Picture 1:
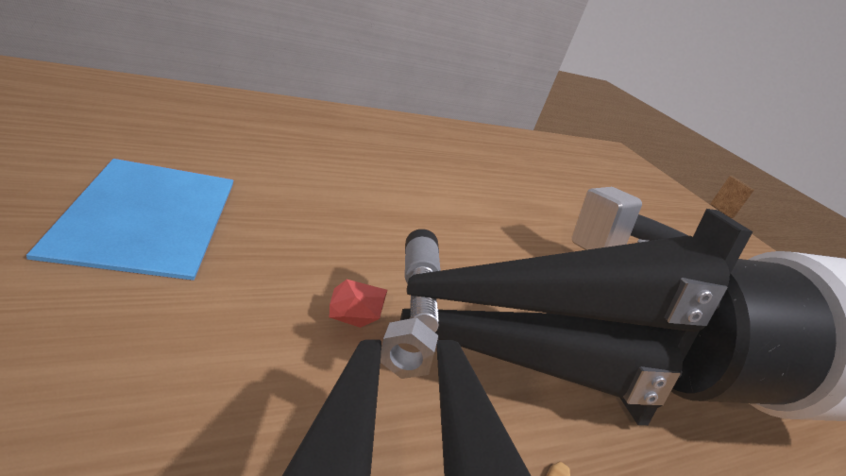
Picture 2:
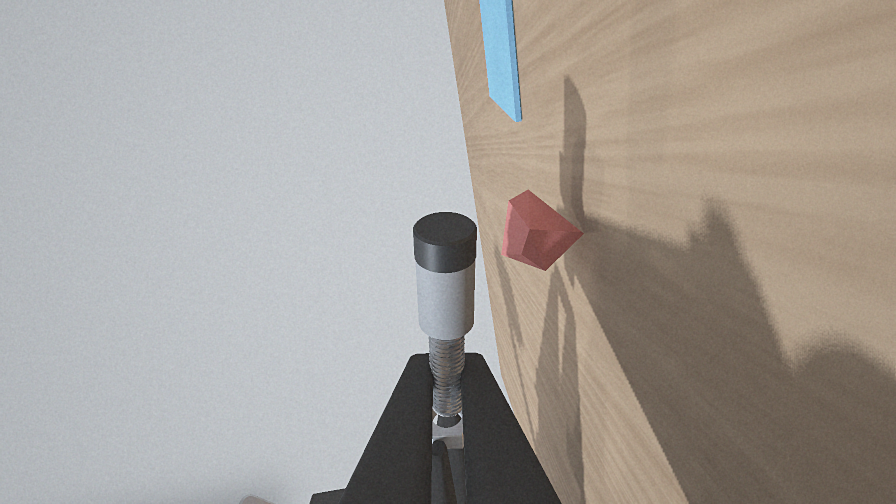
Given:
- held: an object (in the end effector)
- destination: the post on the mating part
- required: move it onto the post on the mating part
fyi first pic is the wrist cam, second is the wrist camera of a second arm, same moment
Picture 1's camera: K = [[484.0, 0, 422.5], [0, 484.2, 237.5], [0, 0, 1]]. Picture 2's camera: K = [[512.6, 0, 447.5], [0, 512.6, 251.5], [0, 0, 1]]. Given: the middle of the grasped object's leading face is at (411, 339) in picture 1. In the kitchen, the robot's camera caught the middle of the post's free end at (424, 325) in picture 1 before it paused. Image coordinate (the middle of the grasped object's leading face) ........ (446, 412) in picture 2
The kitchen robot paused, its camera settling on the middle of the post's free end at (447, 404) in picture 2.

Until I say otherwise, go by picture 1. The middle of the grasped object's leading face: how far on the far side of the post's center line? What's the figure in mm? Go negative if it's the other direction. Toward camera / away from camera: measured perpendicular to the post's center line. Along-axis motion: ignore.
-1
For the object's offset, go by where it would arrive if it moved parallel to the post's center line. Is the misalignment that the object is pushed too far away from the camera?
No
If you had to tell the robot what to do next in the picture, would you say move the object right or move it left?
I'd say move it right.
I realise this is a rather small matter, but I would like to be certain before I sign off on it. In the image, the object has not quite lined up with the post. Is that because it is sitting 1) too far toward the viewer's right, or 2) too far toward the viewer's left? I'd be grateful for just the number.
2
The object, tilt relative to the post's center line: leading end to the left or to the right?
right
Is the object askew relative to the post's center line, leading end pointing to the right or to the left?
right
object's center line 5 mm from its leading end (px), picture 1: (408, 349)
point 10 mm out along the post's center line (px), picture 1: (424, 344)
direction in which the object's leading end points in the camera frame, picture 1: [0.17, -0.44, 0.88]
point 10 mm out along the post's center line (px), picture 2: (448, 425)
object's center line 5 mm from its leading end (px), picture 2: (447, 420)
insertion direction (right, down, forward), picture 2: [-0.01, -0.83, -0.55]
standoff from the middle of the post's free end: 9 mm
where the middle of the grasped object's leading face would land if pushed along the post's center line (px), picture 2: (446, 392)
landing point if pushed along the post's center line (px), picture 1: (411, 322)
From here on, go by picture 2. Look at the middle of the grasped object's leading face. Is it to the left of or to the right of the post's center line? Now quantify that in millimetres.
0 mm
